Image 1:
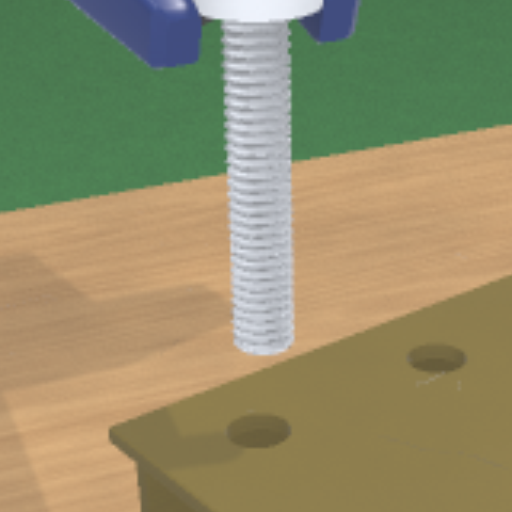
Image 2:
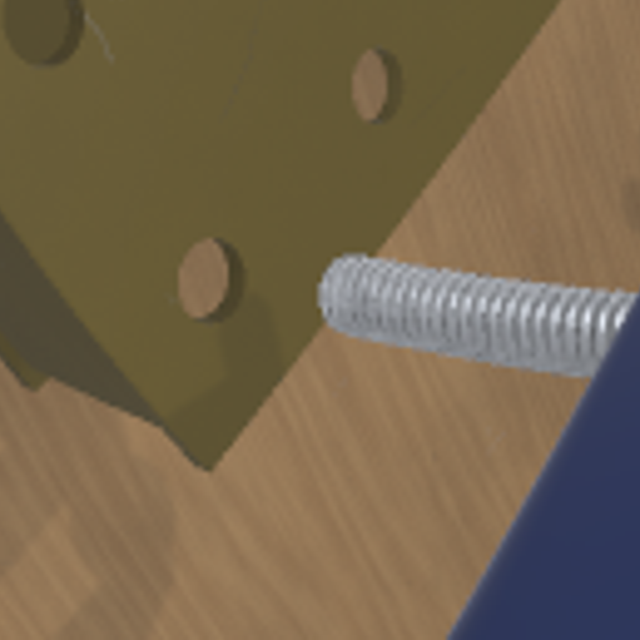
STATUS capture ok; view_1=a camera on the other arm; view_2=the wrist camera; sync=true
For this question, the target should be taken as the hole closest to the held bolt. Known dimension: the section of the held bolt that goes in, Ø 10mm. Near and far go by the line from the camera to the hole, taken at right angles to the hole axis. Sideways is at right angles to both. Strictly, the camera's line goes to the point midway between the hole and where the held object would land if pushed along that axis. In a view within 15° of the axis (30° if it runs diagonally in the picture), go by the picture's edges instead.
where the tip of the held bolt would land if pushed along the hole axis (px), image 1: (268, 441)
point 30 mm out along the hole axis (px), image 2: (402, 330)
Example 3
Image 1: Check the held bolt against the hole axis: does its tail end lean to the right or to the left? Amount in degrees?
right, 1.1 degrees
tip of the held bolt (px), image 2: (346, 293)
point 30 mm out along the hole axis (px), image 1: (250, 270)
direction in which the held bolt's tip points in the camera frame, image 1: [-0.01, 0.85, 0.53]
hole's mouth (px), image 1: (258, 430)
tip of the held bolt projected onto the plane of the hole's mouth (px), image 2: (233, 264)
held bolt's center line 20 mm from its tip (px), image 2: (489, 319)
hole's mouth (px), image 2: (212, 281)
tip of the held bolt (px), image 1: (263, 341)
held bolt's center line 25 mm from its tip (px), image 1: (260, 195)
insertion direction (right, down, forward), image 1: [0.01, 0.85, 0.53]
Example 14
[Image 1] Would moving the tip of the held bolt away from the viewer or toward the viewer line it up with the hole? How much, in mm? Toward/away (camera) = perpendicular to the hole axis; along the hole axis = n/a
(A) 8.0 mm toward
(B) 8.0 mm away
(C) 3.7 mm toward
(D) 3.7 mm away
D
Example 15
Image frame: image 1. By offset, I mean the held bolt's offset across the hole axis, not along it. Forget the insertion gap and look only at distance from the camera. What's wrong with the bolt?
Too close to the camera.
